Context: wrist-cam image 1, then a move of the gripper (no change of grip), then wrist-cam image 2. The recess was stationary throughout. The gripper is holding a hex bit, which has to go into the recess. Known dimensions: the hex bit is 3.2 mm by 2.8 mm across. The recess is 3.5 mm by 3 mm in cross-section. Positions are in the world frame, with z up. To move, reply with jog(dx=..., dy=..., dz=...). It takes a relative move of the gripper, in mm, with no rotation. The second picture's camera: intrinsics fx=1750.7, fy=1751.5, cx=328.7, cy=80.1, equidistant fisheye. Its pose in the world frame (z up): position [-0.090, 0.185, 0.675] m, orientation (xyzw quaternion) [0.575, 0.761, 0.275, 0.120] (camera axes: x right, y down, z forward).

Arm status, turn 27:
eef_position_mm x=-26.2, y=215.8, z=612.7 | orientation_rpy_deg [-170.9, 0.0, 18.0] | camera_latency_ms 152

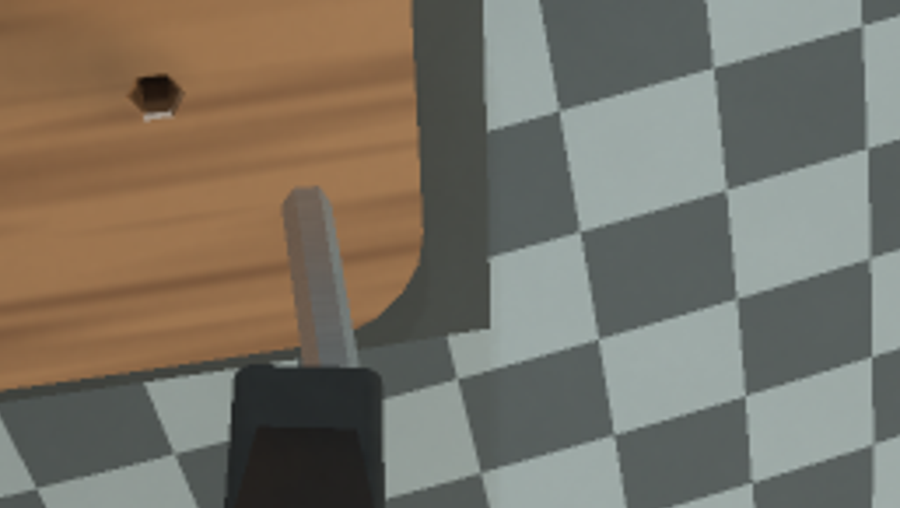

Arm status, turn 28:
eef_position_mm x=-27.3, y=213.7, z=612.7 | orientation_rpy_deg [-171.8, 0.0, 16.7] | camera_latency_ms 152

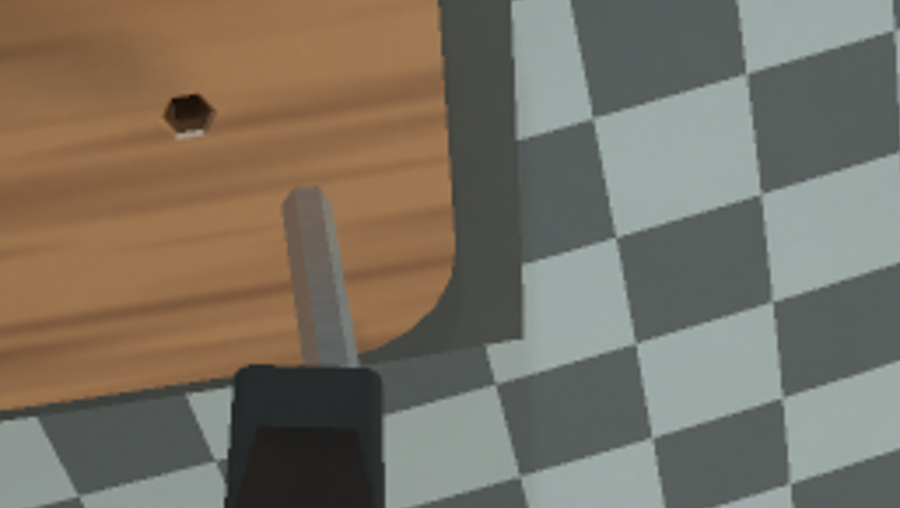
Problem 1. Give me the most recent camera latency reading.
152 ms
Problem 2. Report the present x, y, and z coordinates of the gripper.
x=-27.3, y=213.7, z=612.7
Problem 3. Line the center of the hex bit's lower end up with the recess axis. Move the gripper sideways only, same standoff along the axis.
jog(dx=2.7, dy=-6.3, dz=0.0)
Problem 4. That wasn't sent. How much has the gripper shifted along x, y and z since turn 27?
x=-1.1, y=-2.1, z=0.0
